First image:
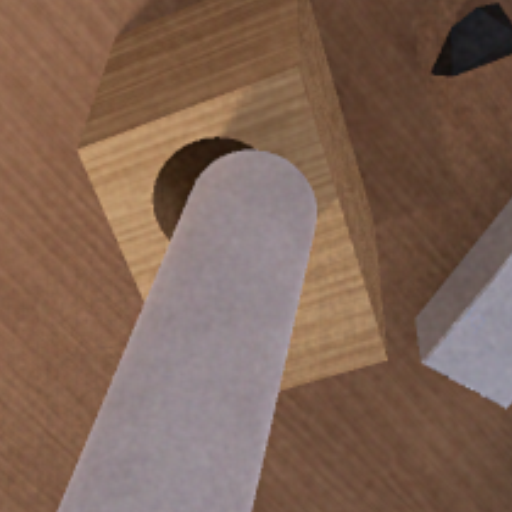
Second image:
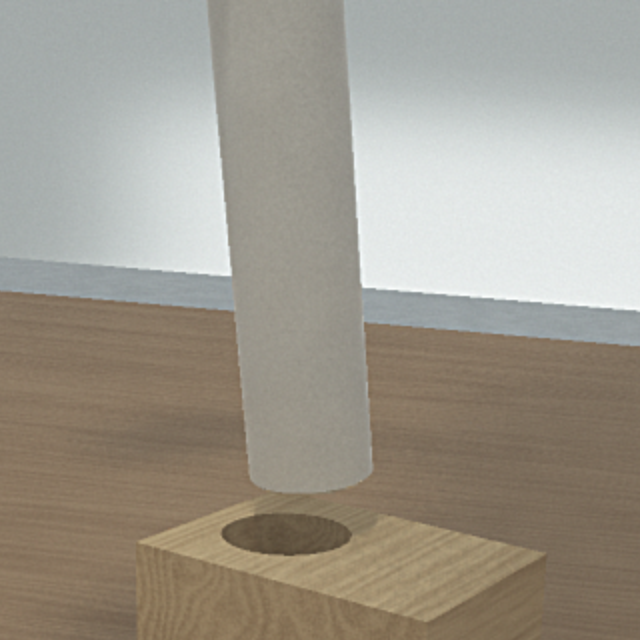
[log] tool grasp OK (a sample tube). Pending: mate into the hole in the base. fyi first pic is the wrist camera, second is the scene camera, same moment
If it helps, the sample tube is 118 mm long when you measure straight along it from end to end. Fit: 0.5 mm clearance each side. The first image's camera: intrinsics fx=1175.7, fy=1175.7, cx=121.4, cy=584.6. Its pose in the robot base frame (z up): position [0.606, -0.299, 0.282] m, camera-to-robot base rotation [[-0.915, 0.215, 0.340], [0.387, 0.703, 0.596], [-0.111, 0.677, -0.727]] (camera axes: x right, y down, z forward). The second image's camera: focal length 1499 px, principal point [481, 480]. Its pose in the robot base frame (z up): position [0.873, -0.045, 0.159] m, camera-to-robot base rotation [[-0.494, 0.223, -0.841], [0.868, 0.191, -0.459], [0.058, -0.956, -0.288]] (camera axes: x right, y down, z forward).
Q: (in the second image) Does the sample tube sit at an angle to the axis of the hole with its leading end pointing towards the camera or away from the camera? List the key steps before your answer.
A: If it were straight, the sample tube would be seen about 73° from end-on
It's seen about 70° from end-on
Its rear end leans 73 - 70 = 3° towards the camera, so its leading end points away from the camera
Answer: away

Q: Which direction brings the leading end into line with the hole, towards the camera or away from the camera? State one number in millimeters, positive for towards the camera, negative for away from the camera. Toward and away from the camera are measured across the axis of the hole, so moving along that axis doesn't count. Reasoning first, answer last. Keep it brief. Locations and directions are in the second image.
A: The second image: leading end at [311, 476], hole at [286, 533]
The first image: leading end at [252, 211], hole at [216, 201]
Let g be the gap along the axis, d the offset away from the second image's camera, and s the offset to the right in the second image
s ≈ 4.6 mm
In the second image it looks 11.2 mm out along the axis: 0.95 g + 0.33 d = 11.2
In the first image it looks 1.2 mm out along the axis: 0.42 g - 0.8 d + 0.42 s = 1.2
Solving: g = 9.7 mm, d = 6.0 mm
Answer: 6.0

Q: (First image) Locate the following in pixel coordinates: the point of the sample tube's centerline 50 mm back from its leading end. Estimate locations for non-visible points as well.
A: [208, 350]

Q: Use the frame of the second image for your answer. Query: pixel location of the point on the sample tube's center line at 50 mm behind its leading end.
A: [292, 220]

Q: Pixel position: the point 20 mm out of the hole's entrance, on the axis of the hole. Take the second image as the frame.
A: [288, 433]

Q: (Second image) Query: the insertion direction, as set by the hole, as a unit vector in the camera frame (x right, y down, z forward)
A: [-0.06, 0.96, 0.29]

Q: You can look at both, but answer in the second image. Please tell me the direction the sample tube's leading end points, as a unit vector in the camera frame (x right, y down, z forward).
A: [0.03, 0.94, 0.34]

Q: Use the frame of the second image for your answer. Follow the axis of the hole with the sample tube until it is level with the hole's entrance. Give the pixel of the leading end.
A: [310, 524]

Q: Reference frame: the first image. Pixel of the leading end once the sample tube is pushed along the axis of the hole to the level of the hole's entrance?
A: [254, 188]

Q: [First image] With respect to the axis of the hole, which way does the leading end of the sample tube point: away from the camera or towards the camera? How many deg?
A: 0°

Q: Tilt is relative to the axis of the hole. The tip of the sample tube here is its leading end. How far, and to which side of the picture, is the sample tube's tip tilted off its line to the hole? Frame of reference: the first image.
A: 6° to the right

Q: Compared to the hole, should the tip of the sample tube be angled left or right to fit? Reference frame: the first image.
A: Left.
